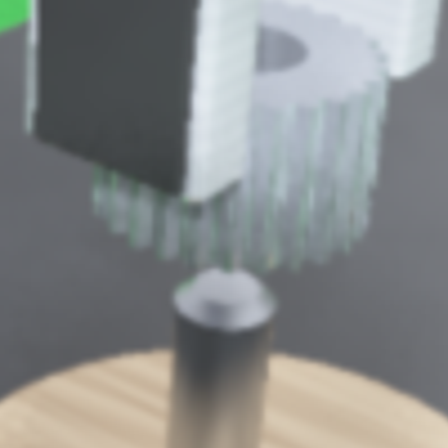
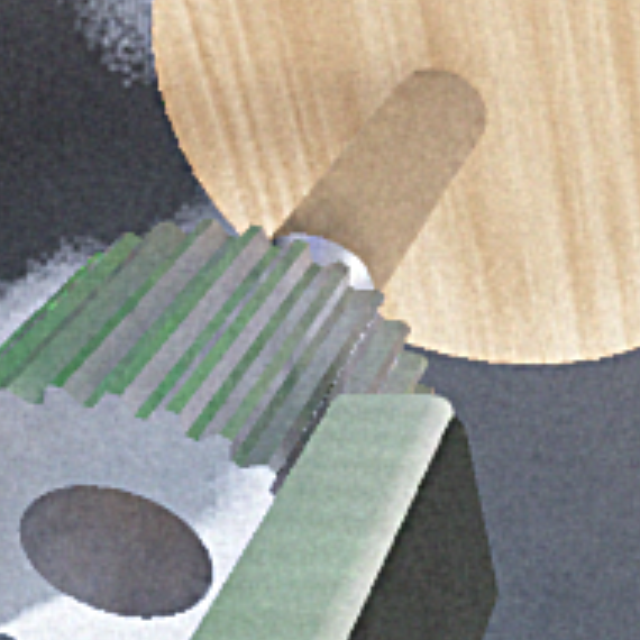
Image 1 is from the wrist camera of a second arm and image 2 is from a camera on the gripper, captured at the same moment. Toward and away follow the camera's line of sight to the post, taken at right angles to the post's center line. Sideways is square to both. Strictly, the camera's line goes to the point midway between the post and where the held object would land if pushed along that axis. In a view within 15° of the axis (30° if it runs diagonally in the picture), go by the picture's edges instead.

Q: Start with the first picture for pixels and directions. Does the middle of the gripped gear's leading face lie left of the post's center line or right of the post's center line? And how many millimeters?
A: 0.3 mm left
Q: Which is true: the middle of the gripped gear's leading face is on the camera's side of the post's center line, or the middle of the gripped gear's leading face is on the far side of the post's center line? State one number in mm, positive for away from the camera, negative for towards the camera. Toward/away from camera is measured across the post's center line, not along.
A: 0.8
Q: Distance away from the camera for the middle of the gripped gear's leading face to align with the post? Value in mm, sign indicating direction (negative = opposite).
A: -0.8
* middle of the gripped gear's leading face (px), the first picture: (231, 202)
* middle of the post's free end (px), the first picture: (226, 286)
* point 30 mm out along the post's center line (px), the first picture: (247, 49)
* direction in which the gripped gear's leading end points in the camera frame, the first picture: [-0.09, 0.90, 0.42]
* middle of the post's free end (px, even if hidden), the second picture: (303, 297)
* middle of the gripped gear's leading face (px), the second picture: (250, 369)
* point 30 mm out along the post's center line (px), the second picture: (110, 562)
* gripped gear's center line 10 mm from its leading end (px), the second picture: (187, 457)
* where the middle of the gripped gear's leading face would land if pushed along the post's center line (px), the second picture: (307, 292)
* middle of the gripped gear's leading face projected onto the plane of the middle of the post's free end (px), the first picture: (224, 282)
